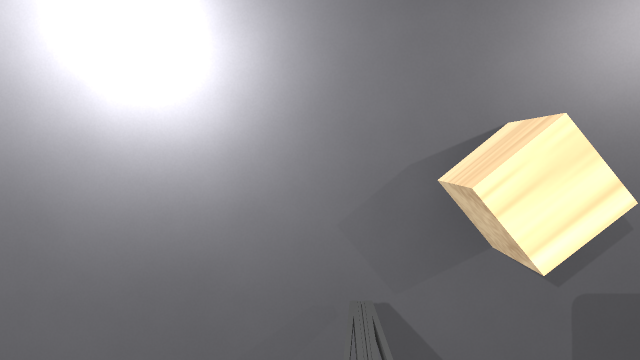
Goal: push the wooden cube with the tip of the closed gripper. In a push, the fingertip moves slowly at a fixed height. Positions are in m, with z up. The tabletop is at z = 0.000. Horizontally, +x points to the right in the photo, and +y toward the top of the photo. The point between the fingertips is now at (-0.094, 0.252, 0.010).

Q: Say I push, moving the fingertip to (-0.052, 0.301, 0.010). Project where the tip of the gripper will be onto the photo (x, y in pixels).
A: (495, 155)

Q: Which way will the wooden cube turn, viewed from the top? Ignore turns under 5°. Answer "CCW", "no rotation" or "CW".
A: CW
